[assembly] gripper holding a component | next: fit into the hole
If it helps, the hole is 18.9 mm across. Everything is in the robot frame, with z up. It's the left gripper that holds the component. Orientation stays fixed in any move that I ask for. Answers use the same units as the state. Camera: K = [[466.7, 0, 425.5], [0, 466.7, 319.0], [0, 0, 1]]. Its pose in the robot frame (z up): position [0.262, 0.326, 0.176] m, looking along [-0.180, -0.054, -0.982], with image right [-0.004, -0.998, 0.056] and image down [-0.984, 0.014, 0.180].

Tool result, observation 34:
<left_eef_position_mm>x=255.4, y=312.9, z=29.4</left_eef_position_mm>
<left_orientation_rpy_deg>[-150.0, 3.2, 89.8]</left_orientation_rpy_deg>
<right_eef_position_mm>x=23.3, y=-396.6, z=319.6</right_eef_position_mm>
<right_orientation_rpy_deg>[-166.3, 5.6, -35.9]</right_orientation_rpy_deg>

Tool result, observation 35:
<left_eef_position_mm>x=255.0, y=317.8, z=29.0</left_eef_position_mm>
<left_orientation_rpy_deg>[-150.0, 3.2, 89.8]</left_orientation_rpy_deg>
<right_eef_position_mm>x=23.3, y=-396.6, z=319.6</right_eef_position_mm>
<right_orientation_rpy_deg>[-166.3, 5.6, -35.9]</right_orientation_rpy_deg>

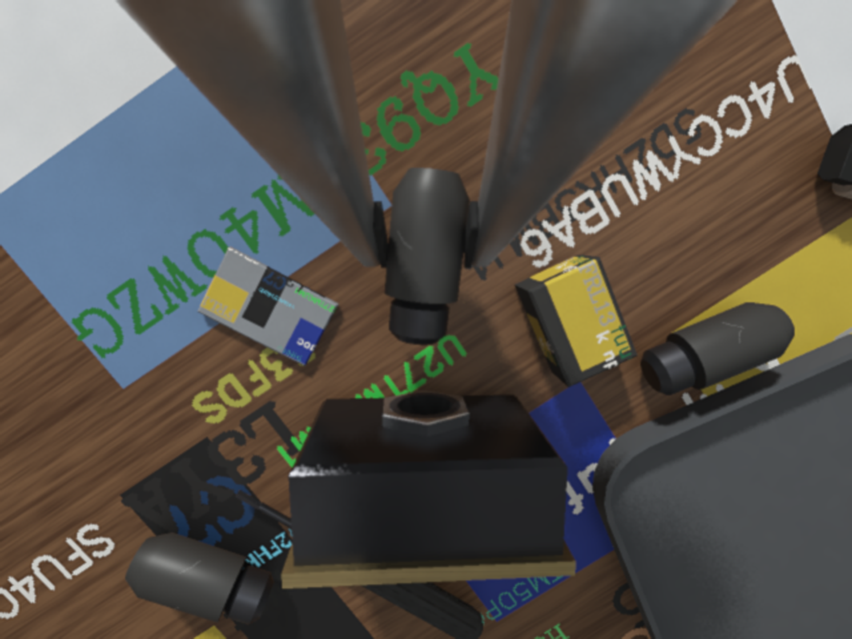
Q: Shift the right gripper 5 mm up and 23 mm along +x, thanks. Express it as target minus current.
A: x=23.0, y=0.0, z=5.0
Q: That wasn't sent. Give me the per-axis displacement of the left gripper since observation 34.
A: x=-0.4, y=4.9, z=-0.4
